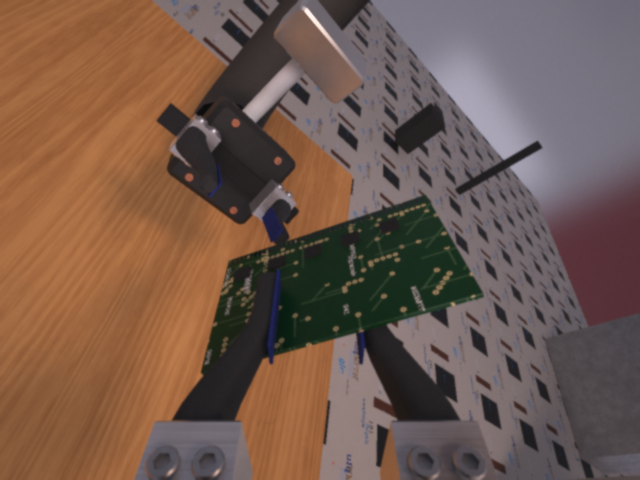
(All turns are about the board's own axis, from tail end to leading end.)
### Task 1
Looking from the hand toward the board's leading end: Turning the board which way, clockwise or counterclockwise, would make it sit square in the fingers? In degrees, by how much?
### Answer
21 degrees clockwise
